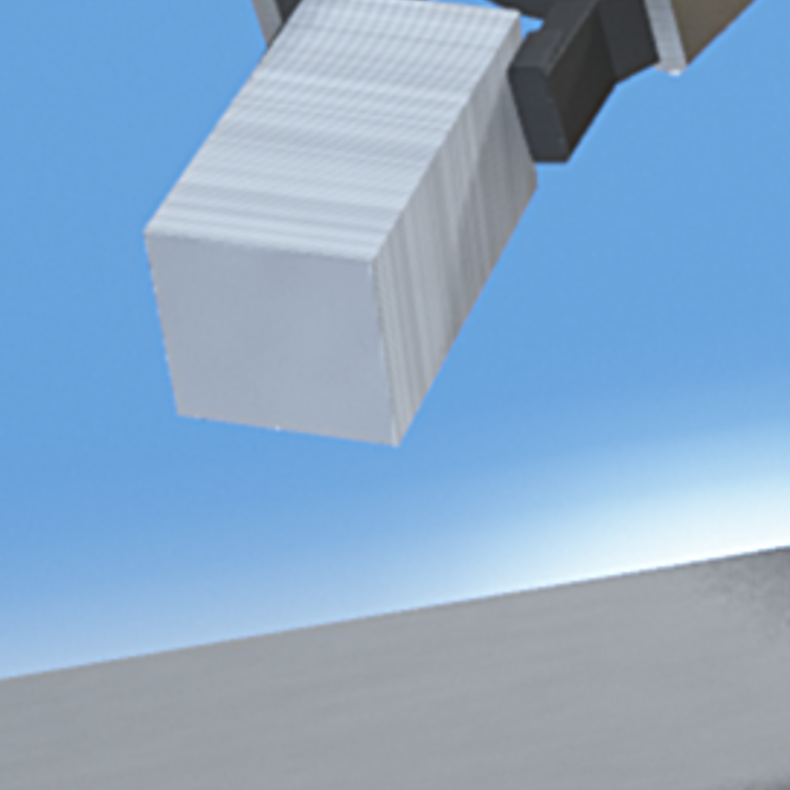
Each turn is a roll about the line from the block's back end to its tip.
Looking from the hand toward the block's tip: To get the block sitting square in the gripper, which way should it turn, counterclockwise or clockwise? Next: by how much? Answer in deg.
Clockwise, 9 deg
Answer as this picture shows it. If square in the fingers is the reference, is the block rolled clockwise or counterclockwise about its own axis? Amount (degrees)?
Clockwise, 9 deg
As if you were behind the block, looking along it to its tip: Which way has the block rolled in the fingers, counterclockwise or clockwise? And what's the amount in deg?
Counterclockwise, 9 deg
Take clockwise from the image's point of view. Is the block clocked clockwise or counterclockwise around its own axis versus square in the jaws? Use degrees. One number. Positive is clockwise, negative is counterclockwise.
9
